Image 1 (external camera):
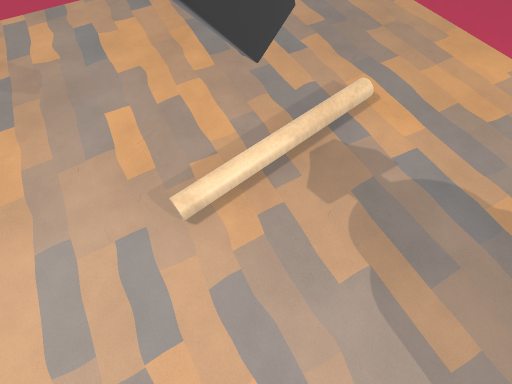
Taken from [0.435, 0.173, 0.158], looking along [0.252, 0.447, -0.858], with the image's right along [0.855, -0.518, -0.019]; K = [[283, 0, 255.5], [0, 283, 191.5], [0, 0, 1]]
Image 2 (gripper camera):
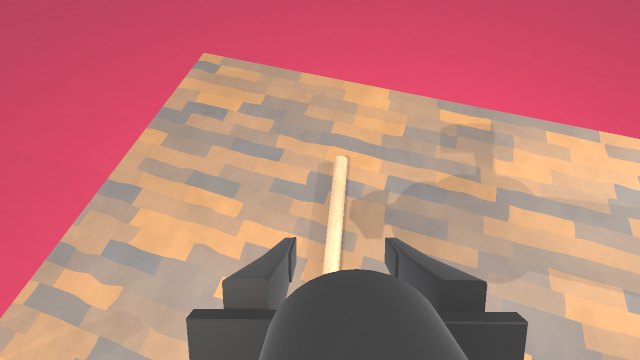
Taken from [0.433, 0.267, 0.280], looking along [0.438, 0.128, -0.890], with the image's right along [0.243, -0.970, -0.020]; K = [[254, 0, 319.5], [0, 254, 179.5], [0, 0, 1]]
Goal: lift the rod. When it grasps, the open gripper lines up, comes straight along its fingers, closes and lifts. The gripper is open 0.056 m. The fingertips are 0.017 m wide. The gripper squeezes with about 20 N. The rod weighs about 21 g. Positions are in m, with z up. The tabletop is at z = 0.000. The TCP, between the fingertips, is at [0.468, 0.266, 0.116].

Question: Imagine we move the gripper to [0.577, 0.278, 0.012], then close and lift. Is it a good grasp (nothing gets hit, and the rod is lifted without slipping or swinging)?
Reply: Yes

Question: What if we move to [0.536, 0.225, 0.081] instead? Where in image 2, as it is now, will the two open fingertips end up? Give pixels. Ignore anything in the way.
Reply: [368, 191] and [434, 191]

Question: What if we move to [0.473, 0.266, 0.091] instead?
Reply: [301, 251] and [378, 251]

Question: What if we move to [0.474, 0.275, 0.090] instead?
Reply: [290, 247] and [365, 247]

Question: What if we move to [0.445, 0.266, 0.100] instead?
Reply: [288, 289] and [374, 290]

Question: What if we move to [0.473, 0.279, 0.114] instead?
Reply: [279, 238] and [365, 239]

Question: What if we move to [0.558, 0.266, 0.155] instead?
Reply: [329, 101] and [415, 101]

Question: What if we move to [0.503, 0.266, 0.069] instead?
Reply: [313, 221] and [378, 221]

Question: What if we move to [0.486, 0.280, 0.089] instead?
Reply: [289, 229] and [362, 230]
